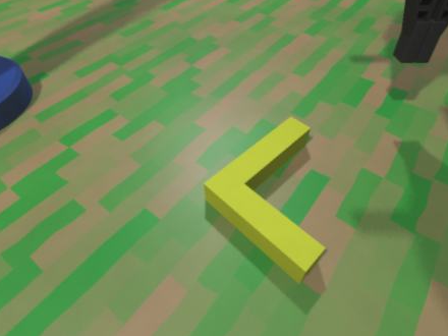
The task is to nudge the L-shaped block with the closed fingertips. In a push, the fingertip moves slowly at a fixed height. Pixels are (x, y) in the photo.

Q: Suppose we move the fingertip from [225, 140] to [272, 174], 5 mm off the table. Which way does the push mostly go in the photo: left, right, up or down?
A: right

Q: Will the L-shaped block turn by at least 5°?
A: Yes
